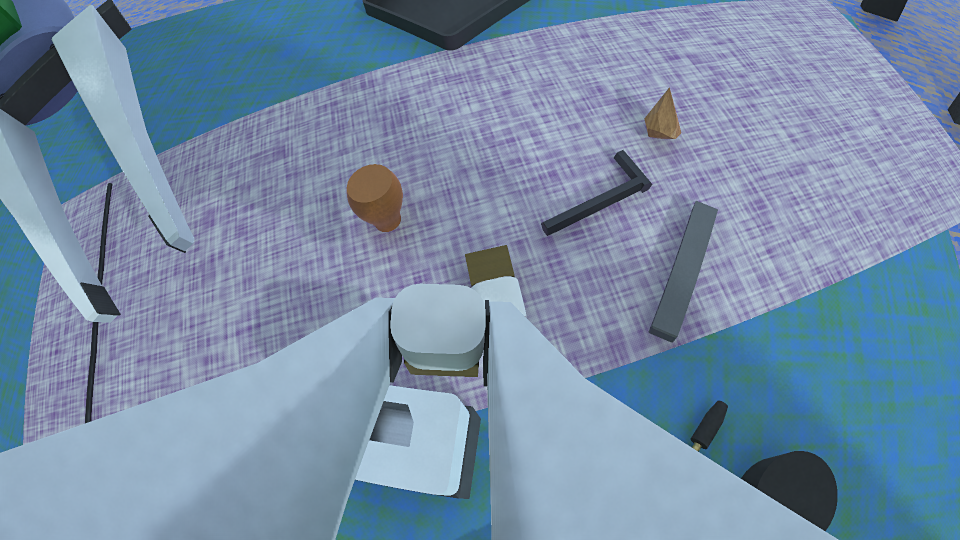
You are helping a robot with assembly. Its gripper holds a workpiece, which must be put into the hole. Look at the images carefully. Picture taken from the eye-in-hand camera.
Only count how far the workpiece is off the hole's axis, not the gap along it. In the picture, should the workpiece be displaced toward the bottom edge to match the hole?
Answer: Yes
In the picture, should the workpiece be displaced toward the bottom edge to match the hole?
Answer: Yes
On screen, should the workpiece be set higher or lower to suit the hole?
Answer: lower
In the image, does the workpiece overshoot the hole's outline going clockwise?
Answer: No.
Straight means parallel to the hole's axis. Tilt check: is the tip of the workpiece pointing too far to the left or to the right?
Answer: left
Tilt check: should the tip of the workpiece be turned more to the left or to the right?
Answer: right
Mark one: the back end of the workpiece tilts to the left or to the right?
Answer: right
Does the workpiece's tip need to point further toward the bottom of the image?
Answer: Yes
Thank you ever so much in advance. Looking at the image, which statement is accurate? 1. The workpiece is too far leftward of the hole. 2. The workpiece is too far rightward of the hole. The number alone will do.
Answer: 2
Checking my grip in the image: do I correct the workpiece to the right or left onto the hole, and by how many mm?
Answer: Left, 23.2 mm
